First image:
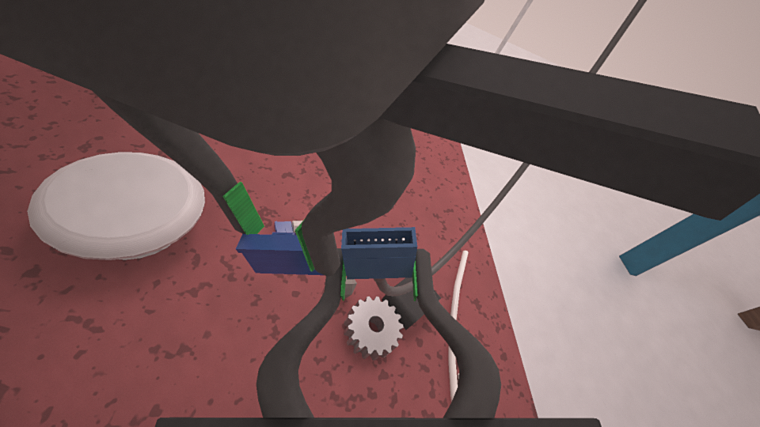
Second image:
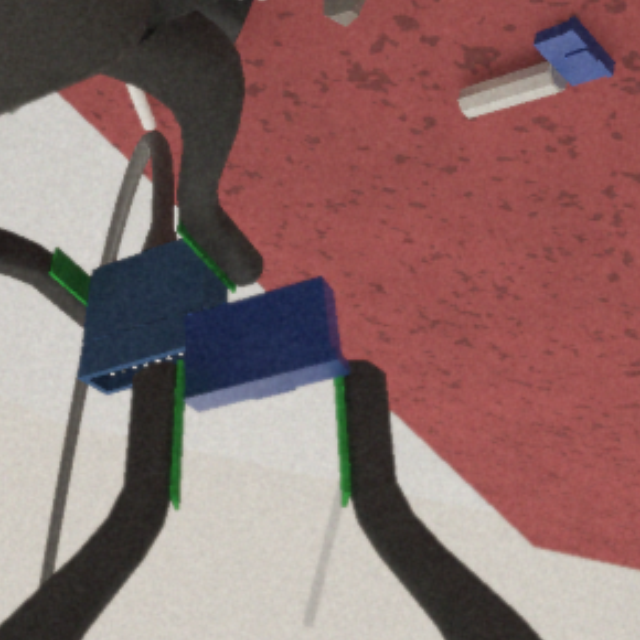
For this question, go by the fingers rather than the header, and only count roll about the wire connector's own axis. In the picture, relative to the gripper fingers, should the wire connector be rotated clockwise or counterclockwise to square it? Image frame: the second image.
It should be rotated clockwise.

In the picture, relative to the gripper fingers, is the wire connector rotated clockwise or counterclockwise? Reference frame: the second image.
It's rotated counterclockwise.

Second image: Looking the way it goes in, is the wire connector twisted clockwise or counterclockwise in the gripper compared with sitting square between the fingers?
It's twisted counterclockwise in the gripper.

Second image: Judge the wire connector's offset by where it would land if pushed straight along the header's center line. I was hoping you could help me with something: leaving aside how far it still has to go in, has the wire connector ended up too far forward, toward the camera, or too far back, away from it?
forward

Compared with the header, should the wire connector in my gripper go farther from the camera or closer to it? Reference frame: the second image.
It should go farther from the camera.

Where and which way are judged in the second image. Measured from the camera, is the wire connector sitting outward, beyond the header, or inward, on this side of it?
Inward

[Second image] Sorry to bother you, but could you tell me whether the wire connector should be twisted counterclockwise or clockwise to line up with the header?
Counterclockwise

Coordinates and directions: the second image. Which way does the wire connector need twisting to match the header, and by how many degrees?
Counterclockwise, 5.2°

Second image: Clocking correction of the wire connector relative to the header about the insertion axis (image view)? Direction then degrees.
CCW 5.2 deg

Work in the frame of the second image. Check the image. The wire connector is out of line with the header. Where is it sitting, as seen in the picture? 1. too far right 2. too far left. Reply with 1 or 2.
1

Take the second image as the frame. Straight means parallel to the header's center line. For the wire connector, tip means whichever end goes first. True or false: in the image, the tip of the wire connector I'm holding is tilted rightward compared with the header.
False

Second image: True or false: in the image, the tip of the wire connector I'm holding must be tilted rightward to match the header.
True

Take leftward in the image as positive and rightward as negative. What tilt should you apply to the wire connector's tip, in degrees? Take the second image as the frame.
-3.6°
